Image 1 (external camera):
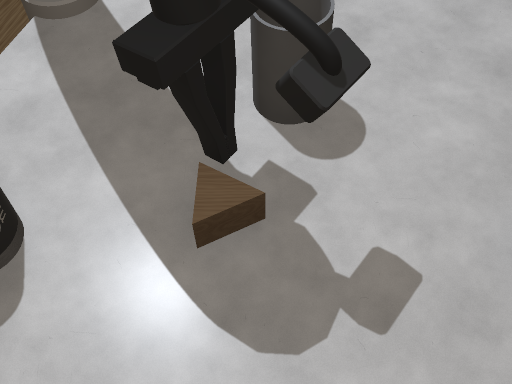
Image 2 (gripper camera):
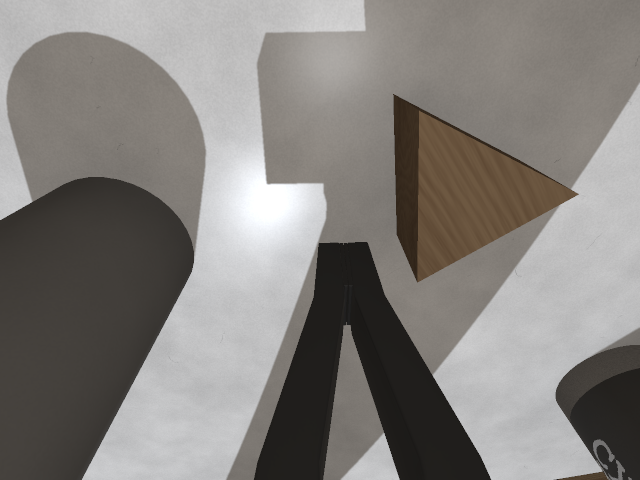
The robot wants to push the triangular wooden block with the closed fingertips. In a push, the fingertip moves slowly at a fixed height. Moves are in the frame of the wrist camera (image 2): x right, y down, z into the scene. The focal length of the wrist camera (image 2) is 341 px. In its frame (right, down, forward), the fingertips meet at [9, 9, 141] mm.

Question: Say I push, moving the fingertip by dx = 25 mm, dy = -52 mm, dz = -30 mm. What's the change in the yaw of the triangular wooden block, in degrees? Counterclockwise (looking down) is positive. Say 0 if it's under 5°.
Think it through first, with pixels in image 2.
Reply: The push goes from [342, 262] to [426, 109].
In image 2, it goes mostly up.
The center of mass is at [451, 183]. Projected to the push's height, it's at [455, 187].
The push's line passes left of the center of mass.
Pushing up, left of the center of mass, turns it clockwise.
Answer: -21

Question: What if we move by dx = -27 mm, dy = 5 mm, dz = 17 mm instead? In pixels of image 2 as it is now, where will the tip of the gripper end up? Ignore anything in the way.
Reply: [282, 271]

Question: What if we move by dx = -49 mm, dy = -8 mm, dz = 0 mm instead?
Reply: [225, 243]

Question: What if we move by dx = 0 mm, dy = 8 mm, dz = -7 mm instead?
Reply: [343, 284]

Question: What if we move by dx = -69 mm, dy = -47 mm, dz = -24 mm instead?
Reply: [145, 129]
